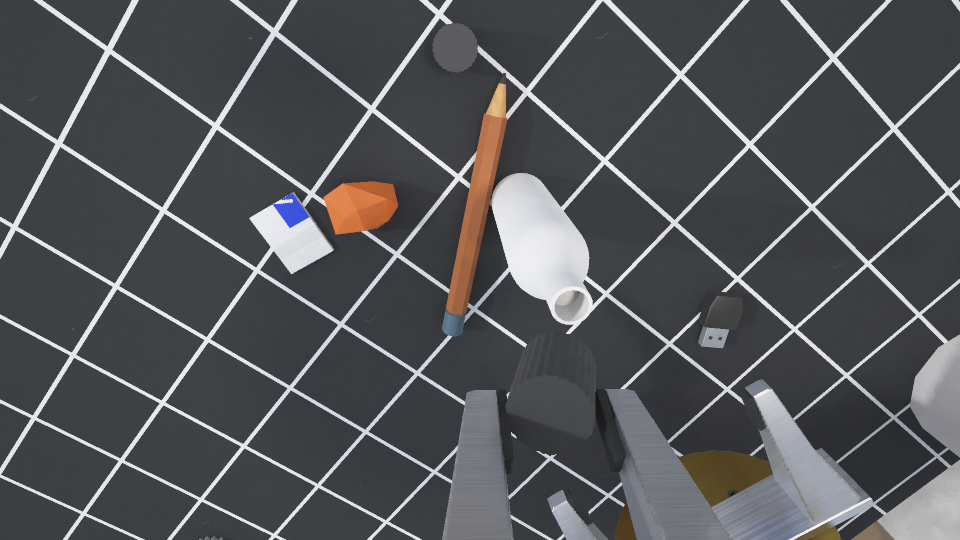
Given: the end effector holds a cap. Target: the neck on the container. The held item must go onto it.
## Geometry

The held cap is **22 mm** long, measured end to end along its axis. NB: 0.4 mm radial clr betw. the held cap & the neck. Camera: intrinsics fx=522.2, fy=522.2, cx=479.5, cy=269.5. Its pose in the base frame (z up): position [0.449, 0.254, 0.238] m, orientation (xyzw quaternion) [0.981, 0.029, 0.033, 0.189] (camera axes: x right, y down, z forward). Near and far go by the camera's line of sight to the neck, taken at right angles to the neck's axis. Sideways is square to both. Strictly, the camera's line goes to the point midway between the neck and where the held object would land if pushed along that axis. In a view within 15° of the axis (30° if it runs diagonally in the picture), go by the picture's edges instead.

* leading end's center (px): (557, 365)
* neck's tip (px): (571, 306)
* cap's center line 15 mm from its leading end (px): (552, 398)
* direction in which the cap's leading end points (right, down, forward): [0.21, -0.27, 0.94]
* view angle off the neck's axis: 29°
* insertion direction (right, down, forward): [-0.05, -0.37, 0.93]
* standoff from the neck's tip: 22 mm
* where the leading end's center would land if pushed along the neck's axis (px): (542, 322)
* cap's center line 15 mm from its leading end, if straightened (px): (571, 405)
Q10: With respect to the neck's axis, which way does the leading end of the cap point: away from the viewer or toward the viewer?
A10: away
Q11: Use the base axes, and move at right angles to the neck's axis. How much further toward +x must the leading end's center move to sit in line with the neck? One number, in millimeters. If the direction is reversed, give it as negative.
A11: 7
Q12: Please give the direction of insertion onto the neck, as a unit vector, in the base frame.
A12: [0.00, 0.00, -1.00]
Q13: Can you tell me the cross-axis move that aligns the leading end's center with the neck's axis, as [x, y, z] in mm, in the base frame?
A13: [7.4, 5.3, 0.0]
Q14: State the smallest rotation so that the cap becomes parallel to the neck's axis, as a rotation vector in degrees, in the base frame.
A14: [4, 16, 0]
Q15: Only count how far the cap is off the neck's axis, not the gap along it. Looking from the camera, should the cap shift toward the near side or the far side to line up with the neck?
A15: Near side
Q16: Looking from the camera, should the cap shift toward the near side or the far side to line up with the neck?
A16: Near side
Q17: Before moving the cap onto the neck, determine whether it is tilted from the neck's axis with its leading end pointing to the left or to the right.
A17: right
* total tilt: 16°
